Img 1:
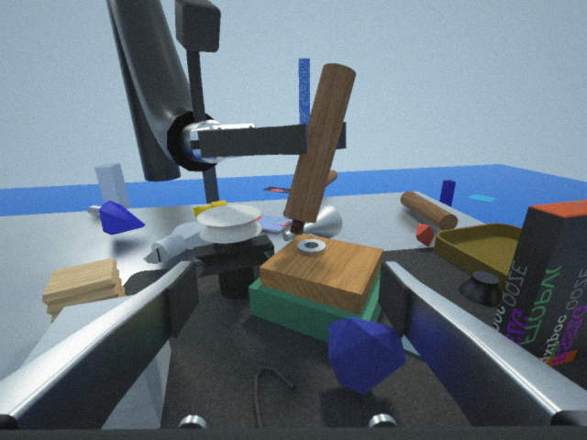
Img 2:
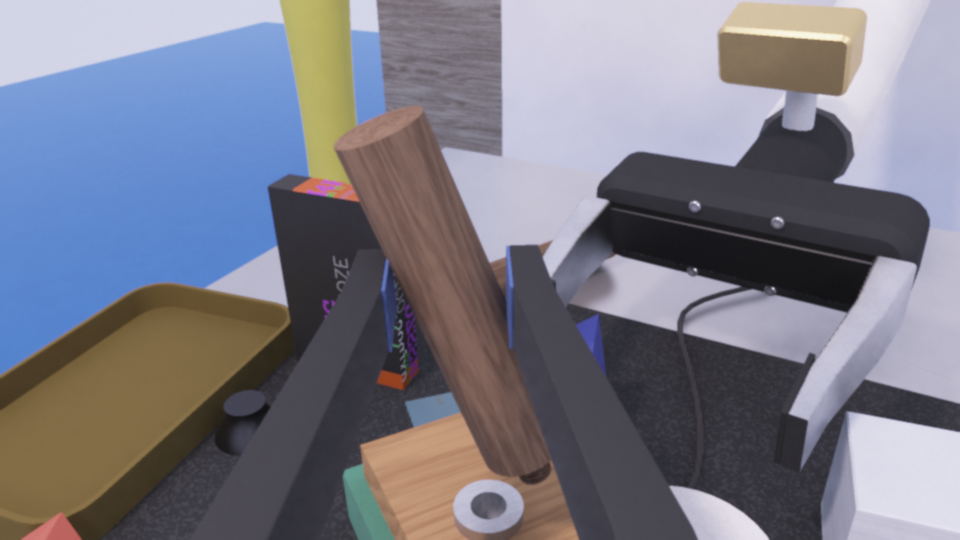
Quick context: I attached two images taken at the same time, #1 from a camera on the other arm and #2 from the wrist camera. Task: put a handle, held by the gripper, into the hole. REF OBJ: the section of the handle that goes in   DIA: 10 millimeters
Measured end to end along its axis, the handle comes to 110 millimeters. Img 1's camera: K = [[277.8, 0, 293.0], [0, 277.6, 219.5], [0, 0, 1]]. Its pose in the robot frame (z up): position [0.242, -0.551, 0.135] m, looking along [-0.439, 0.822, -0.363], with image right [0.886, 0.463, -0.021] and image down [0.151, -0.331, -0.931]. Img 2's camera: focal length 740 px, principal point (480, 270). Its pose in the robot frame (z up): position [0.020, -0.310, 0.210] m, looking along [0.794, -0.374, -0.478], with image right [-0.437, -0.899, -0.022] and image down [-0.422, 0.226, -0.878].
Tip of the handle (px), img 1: (295, 233)
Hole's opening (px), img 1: (311, 245)
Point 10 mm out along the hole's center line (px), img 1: (311, 232)
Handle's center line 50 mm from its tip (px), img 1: (314, 163)
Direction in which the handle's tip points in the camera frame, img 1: [-0.25, 0.95, 0.17]
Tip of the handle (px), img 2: (535, 472)
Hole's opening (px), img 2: (488, 505)
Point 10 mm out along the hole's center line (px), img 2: (487, 480)
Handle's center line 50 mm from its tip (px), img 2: (473, 337)
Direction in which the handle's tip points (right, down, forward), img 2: [0.35, 0.83, 0.44]
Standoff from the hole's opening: 13 mm
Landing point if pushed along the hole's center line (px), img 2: (535, 506)
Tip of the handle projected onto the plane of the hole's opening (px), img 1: (296, 250)
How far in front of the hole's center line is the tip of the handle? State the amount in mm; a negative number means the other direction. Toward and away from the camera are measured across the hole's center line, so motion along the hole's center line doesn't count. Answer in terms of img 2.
0
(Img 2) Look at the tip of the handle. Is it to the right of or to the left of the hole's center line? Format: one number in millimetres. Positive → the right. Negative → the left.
14
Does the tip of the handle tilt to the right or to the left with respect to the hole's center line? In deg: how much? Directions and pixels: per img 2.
Right, 19.5 degrees
